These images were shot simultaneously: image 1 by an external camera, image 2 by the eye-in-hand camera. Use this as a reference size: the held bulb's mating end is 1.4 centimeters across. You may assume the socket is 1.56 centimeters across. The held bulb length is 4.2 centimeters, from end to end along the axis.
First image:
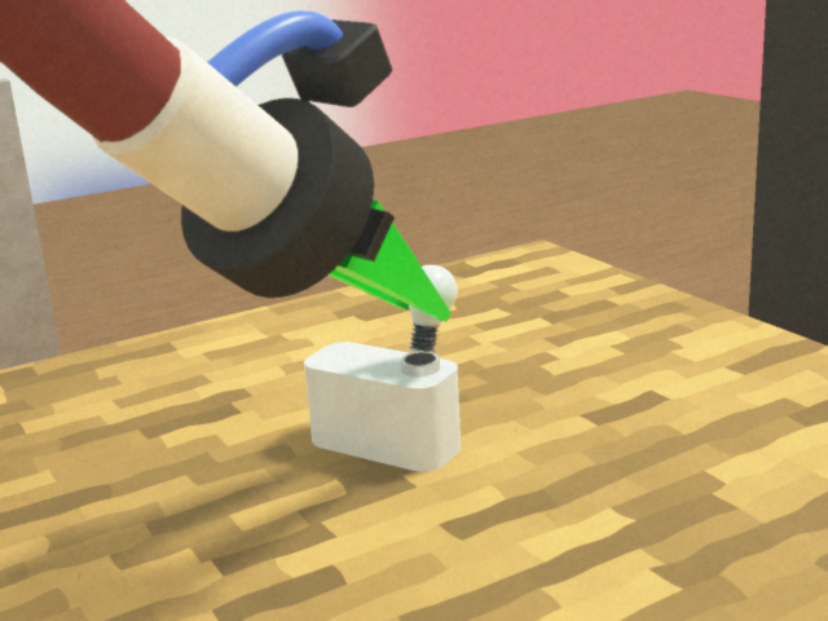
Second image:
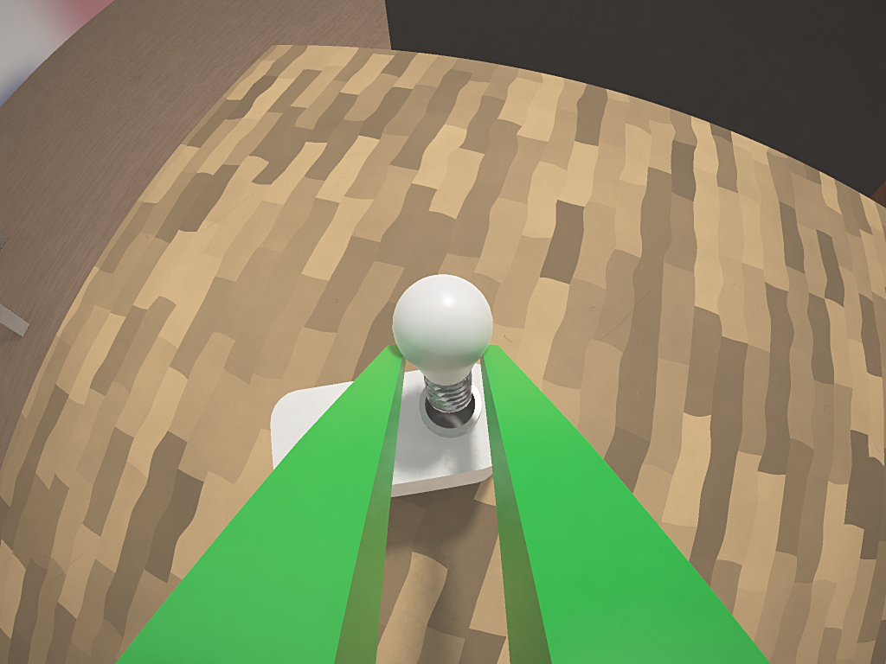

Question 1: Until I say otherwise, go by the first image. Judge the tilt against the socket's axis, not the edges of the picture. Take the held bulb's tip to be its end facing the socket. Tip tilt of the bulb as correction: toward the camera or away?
As correction, the tip should be tilted 17° away from the camera.
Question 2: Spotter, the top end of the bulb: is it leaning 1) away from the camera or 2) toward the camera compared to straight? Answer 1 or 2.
1
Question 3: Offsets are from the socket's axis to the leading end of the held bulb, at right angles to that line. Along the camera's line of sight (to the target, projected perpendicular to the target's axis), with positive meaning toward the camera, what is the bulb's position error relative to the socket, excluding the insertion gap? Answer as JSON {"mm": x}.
{"mm": -1.4}
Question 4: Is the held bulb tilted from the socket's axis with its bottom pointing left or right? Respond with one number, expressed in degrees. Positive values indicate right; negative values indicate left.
-12
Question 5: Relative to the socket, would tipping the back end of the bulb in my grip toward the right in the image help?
No
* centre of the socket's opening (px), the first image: [420, 358]
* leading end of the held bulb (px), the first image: [422, 351]
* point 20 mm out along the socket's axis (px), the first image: [417, 320]
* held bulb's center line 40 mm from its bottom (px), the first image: [434, 270]
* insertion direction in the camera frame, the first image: [0.05, 0.93, 0.36]
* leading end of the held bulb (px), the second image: [449, 395]
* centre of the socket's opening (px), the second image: [450, 403]
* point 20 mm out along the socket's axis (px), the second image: [448, 384]
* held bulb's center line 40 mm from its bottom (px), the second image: [439, 294]
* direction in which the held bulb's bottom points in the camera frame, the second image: [0.07, 0.70, 0.71]
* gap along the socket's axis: 3.3 mm
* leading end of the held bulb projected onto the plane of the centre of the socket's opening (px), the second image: [450, 398]
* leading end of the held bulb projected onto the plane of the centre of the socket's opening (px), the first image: [422, 357]
